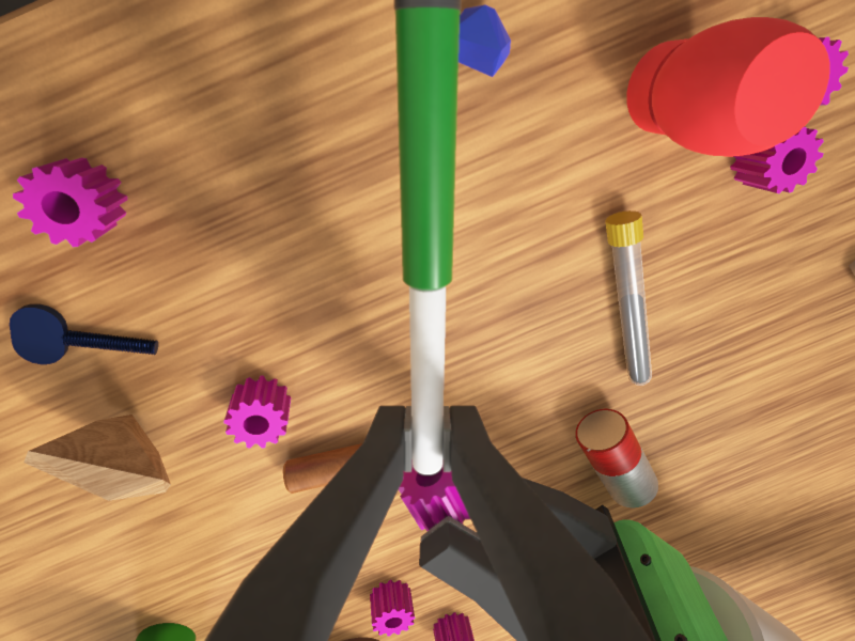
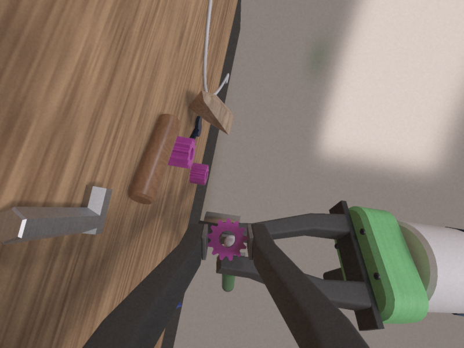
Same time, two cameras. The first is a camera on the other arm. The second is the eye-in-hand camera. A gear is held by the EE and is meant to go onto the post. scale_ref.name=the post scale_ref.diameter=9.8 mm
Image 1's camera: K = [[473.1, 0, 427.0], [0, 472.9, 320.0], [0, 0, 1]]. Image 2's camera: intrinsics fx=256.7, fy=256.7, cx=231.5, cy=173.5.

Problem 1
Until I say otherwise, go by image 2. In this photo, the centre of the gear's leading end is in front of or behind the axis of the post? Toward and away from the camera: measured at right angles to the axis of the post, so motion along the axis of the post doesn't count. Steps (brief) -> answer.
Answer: Image 2: leading end at (227, 238), post at (231, 241)
Image 1: leading end at (429, 474), post at (427, 465)
Let g be the gap along the axis, d the offset away from image 2's camera, and s the offset to the right in image 2
s ≈ -2.7 mm
In image 2 it looks 1.7 mm out along the axis: 0.35 g + 0.94 d + 0.02 s = 1.7
In image 1 it looks 3.0 mm out along the axis: 0.7 g + 0.04 d + 0.71 s = 3.0
Solving: g = 7.1 mm, d = -0.8 mm
So: in front
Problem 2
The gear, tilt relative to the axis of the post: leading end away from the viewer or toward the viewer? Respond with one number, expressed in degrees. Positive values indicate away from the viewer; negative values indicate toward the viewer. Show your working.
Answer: Leading end at (227, 238)
10 mm back along its center line: (227, 239)
If it were straight, that would be at (227, 232)
The difference has a component of 5.8 px toward the viewer
At about 1.54 px/mm, that's 5.8 / 1.54 = 3.8 mm
Its tail end leans asin(3.8 / 10) = 22° that way, so its leading end points away from the viewer
So: 22
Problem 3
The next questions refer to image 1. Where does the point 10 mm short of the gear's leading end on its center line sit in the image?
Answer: (439, 493)
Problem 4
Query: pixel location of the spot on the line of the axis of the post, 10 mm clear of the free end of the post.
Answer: (427, 486)
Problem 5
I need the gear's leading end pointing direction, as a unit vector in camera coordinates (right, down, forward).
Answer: [-0.37, -0.81, -0.46]
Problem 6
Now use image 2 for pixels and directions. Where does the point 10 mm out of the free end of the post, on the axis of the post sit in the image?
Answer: (231, 236)
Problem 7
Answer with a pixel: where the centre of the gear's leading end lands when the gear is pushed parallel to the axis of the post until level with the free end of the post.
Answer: (227, 242)
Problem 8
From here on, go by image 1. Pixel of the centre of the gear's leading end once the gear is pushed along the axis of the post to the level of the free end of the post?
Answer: (429, 459)
